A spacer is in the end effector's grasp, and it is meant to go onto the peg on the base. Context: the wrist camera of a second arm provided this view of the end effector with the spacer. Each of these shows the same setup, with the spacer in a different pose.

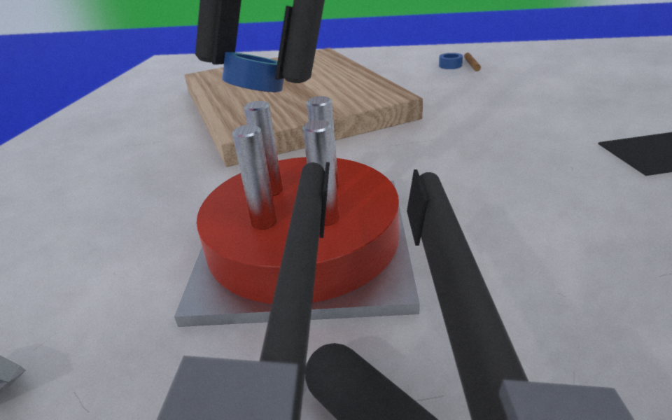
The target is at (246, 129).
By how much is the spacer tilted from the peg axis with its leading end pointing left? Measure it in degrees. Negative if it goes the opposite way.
18
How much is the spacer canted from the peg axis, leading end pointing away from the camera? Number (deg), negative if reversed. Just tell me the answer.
-8
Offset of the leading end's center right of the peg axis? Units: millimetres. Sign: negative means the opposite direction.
5
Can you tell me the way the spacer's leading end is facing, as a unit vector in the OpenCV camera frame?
[-0.20, 0.91, 0.36]

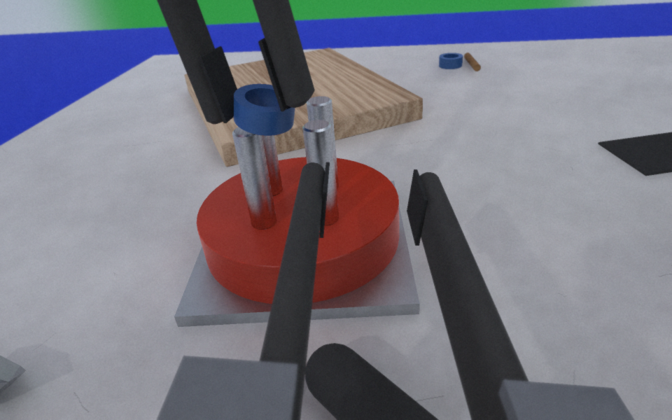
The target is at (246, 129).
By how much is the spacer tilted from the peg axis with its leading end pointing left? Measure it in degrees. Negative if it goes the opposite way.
11
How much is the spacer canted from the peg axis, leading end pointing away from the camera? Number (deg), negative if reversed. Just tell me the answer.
9
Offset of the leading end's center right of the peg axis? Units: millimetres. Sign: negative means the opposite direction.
7
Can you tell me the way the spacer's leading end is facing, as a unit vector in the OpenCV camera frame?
[-0.15, 0.77, 0.62]

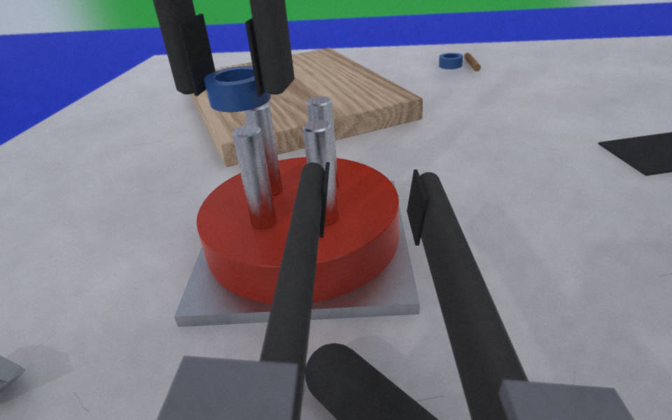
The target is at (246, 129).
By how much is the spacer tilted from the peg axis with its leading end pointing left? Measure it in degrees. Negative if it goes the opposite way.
0
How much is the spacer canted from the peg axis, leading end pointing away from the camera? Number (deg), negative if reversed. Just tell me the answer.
0
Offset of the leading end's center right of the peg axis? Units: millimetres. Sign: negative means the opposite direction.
0
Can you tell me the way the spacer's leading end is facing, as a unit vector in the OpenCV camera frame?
[0.07, 0.84, 0.54]

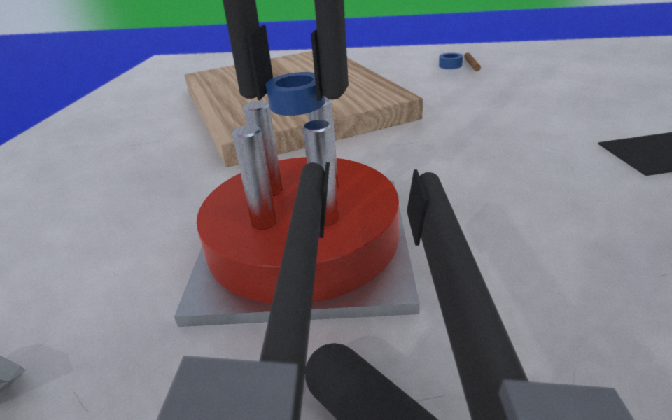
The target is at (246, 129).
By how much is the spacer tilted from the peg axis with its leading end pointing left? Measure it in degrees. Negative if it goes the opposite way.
-1
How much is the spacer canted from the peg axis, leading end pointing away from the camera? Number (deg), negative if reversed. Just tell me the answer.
0
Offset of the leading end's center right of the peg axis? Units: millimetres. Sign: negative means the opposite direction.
20
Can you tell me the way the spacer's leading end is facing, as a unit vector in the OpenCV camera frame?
[0.10, 0.83, 0.55]

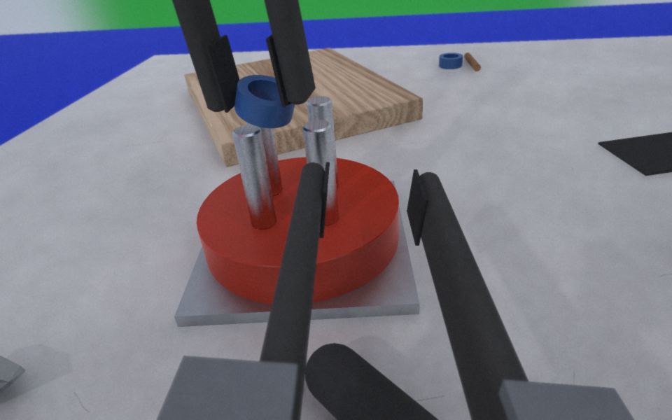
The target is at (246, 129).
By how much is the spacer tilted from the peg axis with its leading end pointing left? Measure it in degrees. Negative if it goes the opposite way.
17
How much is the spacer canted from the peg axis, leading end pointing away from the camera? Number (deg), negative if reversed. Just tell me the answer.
13
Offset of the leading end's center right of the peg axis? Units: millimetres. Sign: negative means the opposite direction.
7
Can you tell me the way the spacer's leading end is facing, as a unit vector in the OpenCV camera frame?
[-0.25, 0.72, 0.65]

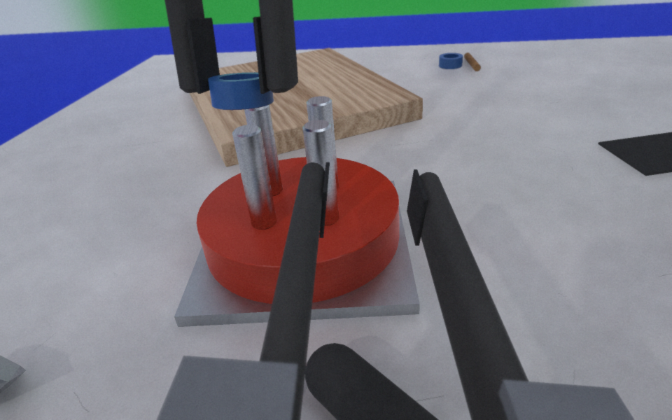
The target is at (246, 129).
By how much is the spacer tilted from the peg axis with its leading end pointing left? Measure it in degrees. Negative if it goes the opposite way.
4
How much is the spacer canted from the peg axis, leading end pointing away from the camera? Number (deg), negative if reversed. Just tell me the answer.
-8
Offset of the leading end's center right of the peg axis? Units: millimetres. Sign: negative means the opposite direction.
1
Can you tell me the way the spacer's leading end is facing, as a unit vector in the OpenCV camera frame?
[0.04, 0.91, 0.41]

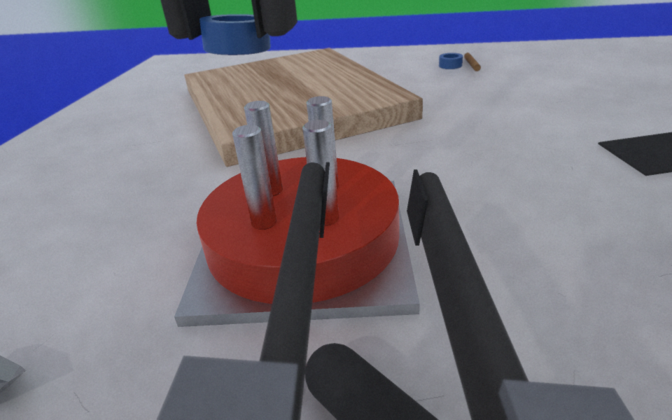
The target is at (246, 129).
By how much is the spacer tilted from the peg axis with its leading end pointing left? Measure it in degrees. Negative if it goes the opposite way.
5
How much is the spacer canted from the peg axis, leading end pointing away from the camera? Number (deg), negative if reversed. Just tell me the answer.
-3
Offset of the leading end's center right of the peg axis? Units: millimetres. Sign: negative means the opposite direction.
2
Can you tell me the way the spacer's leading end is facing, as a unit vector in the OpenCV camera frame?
[-0.01, 0.87, 0.49]

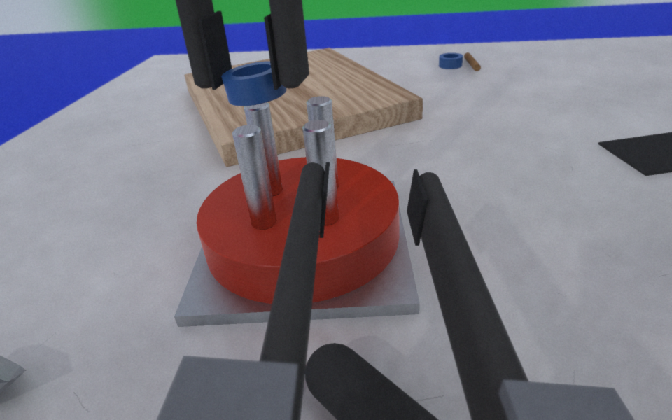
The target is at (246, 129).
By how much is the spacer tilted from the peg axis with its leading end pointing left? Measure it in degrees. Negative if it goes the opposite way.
-4
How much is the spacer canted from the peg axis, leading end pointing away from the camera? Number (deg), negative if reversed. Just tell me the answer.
-2
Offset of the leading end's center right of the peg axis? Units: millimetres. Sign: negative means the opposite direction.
6
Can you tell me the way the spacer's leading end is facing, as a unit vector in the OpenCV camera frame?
[0.15, 0.84, 0.52]
